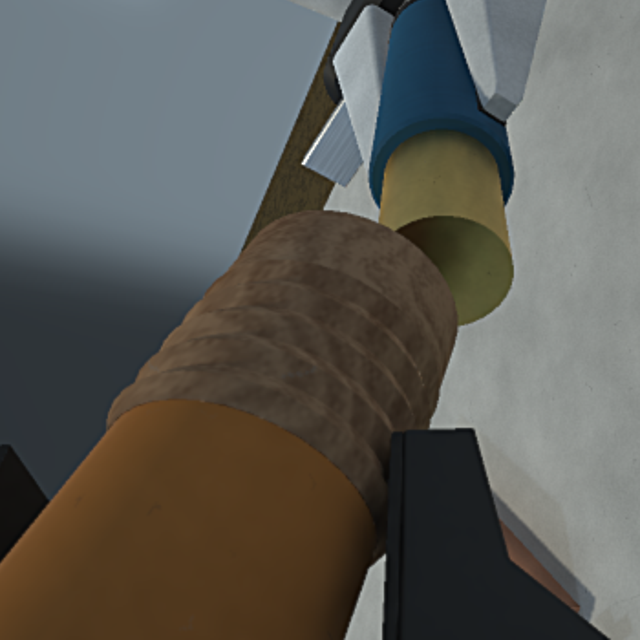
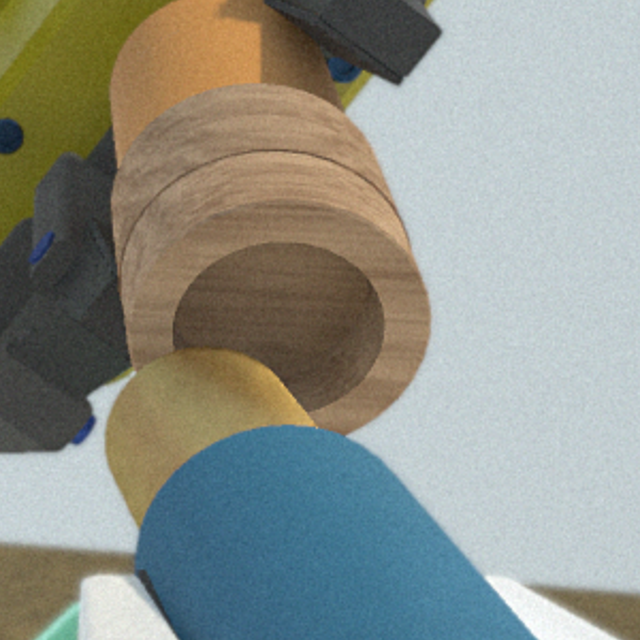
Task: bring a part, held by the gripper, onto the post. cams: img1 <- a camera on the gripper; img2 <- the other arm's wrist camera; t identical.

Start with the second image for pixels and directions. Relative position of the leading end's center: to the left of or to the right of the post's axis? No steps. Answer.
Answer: right
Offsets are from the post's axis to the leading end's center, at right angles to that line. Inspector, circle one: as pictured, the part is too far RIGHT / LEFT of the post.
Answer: Right
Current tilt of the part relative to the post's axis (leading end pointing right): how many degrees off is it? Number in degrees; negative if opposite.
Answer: -8
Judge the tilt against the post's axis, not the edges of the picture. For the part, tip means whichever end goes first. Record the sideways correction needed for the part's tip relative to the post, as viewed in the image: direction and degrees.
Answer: Right, 8°
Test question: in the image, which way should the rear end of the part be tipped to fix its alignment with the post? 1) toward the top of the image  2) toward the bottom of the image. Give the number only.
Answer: 2
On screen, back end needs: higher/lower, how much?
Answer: Lower, 12°
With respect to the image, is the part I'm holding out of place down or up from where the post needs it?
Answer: up
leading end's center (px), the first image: [348, 305]
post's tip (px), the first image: [443, 274]
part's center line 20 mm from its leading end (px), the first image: [274, 438]
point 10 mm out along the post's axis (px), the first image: [444, 330]
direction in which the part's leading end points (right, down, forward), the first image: [0.22, -0.51, 0.83]
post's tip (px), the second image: [200, 436]
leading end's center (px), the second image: [277, 331]
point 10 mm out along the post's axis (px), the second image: [173, 395]
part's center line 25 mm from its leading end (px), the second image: [246, 205]
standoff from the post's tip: 3.9 mm
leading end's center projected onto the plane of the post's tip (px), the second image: [290, 346]
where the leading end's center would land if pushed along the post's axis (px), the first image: [351, 284]
